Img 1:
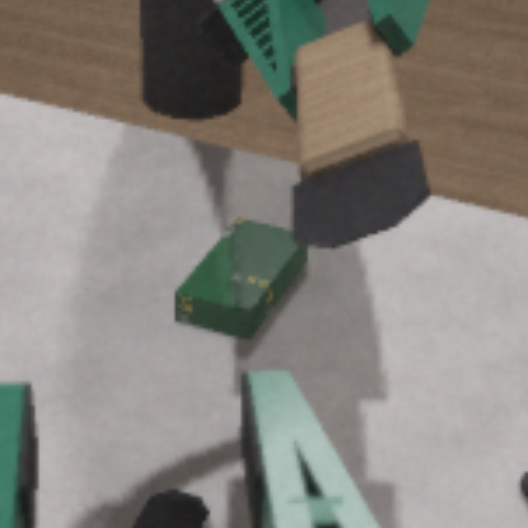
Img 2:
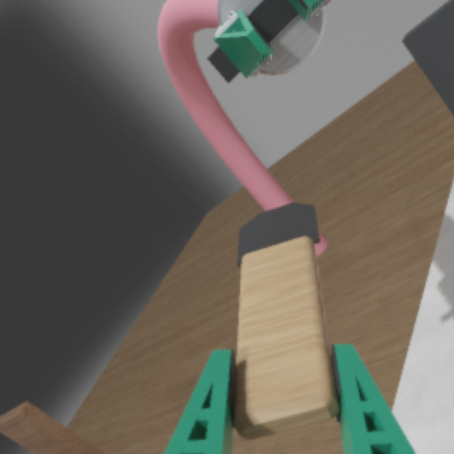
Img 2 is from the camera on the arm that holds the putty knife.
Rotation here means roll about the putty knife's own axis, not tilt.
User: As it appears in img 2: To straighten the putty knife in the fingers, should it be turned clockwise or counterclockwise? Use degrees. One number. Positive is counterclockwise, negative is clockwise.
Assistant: -17

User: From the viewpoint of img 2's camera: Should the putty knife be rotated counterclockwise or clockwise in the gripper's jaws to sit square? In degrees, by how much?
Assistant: Clockwise, 17°

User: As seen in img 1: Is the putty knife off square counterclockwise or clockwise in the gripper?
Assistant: Clockwise

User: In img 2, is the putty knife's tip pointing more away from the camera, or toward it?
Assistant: Away

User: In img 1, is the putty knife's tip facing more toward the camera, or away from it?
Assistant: Toward

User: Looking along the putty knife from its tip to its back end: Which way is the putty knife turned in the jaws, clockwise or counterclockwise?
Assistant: Clockwise
